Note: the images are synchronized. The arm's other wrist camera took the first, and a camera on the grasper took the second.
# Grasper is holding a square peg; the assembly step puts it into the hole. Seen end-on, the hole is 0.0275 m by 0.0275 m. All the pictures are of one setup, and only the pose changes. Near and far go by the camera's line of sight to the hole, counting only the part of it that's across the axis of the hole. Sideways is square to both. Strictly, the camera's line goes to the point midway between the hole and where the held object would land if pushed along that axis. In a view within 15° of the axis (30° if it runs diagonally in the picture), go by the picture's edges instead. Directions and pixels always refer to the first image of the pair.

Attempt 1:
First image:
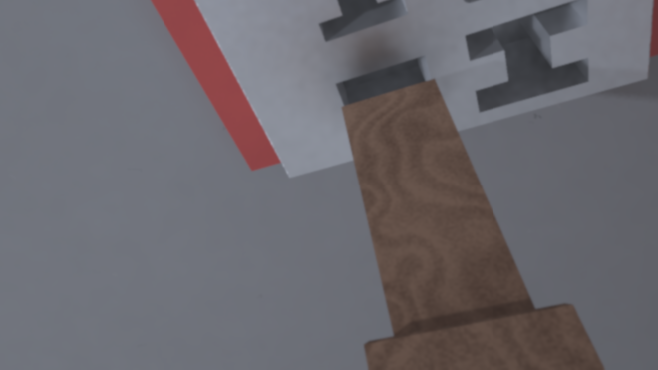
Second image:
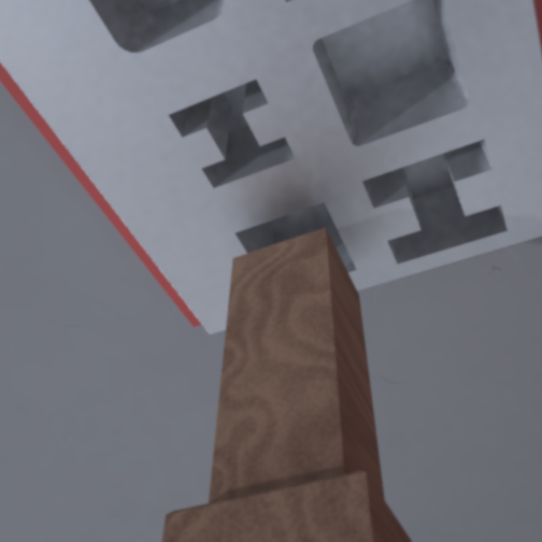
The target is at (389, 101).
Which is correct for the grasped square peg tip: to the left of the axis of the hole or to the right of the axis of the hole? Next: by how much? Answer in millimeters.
0.0 mm
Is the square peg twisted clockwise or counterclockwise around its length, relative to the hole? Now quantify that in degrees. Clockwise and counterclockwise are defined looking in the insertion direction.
0.0 deg
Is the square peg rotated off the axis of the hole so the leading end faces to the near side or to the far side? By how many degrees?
0.0 deg

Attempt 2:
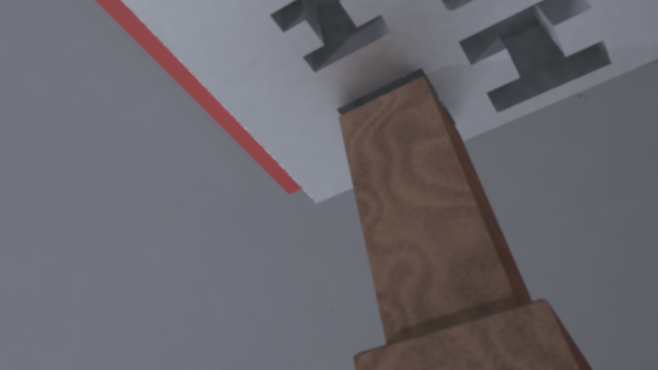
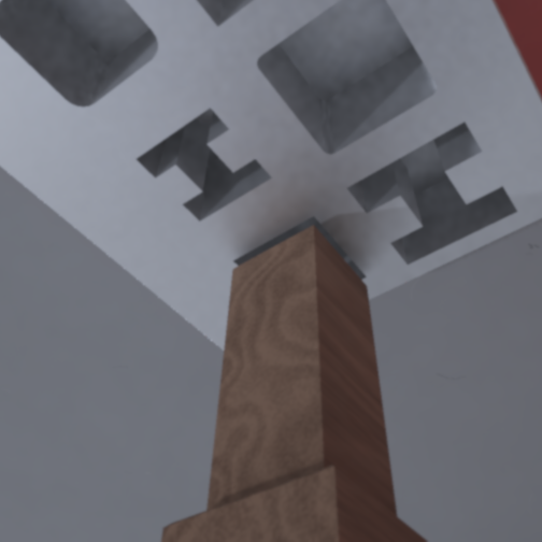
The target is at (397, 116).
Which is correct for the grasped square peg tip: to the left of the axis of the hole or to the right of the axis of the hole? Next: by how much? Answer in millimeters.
0.1 mm left
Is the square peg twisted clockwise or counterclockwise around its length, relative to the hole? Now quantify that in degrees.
0.0 deg
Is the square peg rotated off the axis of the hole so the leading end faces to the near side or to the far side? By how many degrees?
0.5 deg to the far side

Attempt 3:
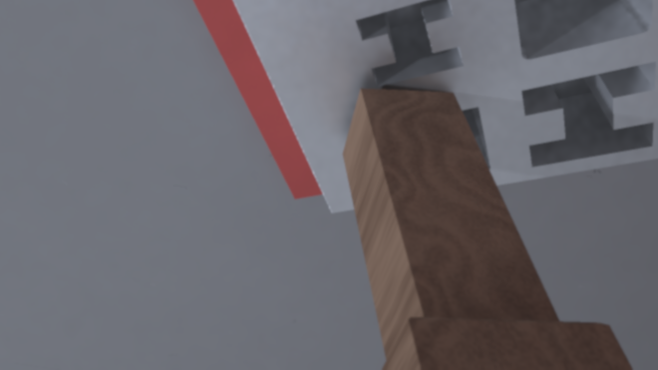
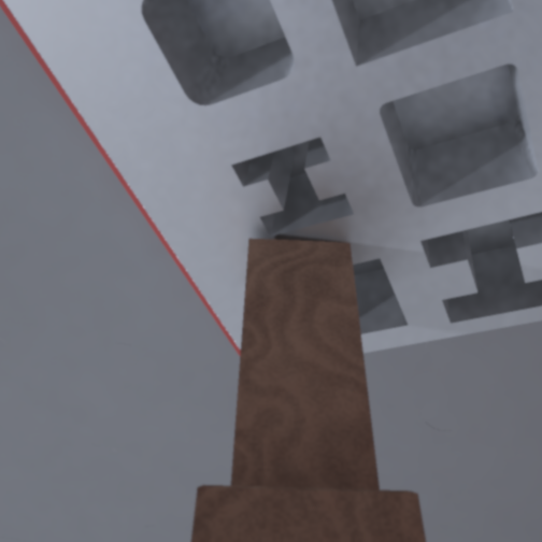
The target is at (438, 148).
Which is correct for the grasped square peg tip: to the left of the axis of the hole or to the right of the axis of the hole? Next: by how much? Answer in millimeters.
11.2 mm left
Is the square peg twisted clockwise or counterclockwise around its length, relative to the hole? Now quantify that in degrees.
26.6 deg clockwise
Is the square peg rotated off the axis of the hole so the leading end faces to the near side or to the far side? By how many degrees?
2.9 deg to the near side

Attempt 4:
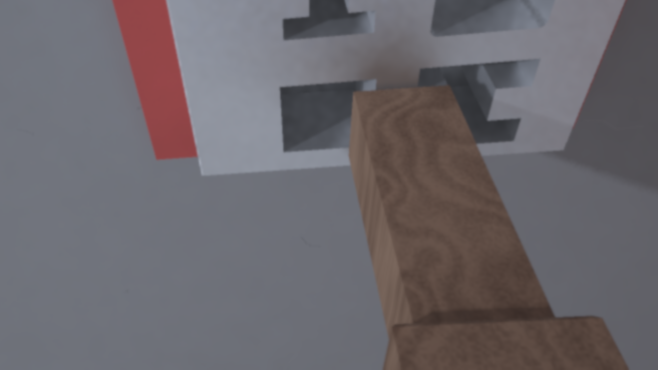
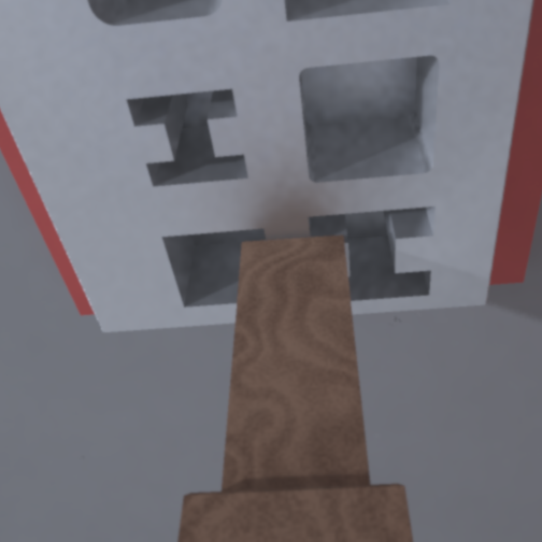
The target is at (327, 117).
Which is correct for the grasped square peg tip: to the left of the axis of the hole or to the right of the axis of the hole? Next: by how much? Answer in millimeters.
19.4 mm right
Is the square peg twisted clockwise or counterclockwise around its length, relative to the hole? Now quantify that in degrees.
1.0 deg clockwise
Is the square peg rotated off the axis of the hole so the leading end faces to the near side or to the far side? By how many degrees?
0.0 deg

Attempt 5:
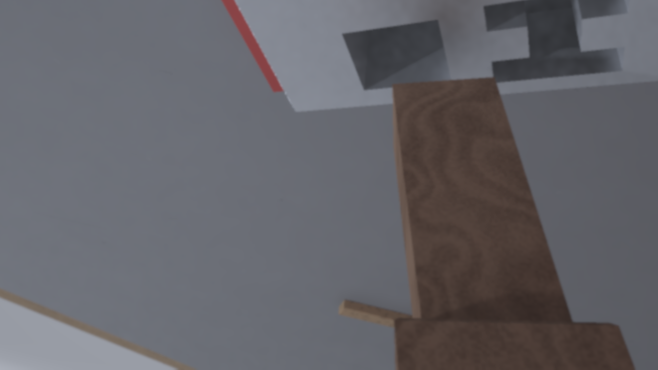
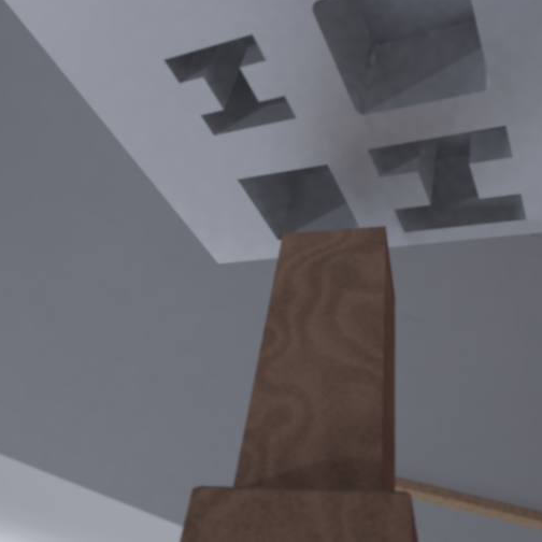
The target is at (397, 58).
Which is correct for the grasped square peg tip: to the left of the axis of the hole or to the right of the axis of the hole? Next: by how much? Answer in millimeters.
12.6 mm right
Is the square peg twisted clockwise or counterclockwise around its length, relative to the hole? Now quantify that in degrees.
11.0 deg clockwise
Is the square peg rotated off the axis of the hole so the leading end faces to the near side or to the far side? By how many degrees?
8.4 deg to the far side

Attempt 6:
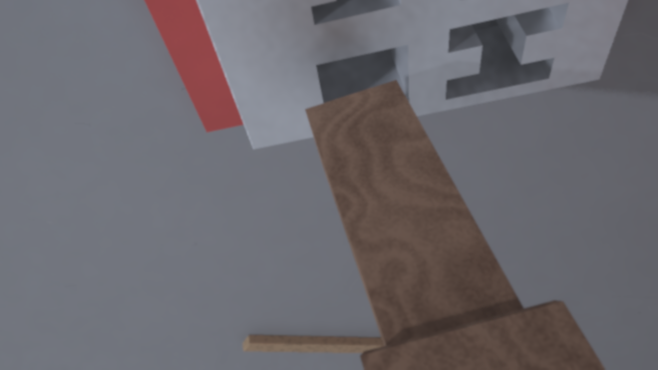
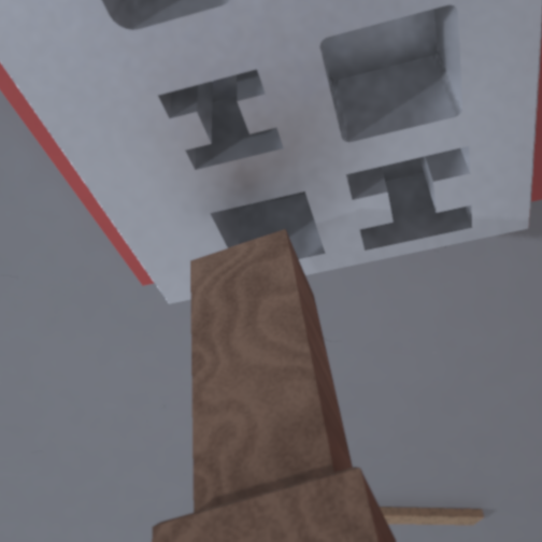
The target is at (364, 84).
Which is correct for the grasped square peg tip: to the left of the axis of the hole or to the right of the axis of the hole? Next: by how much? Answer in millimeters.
5.5 mm left
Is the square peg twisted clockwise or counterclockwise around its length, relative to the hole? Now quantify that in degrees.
2.7 deg counterclockwise
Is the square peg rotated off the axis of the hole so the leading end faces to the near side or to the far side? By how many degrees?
6.1 deg to the far side
